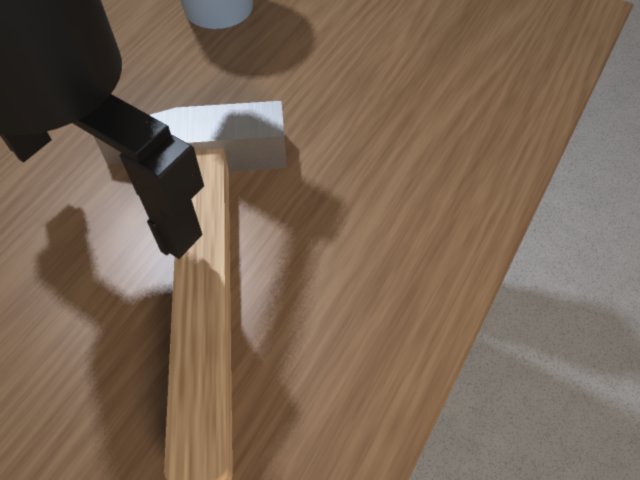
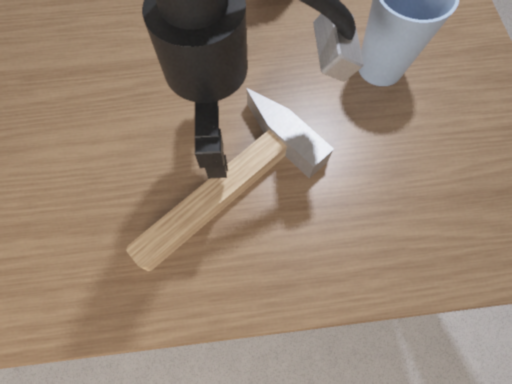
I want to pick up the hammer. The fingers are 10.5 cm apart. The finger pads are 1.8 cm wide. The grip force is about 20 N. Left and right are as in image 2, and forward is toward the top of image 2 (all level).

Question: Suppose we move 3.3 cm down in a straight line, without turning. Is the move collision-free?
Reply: No
